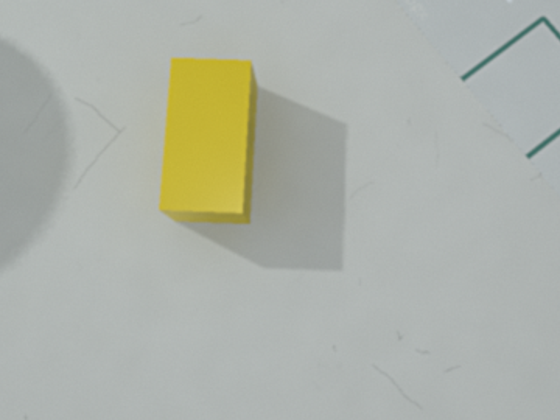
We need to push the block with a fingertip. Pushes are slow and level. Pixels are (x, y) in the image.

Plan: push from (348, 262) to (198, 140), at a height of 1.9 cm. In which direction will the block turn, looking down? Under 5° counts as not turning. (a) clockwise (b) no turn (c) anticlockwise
a
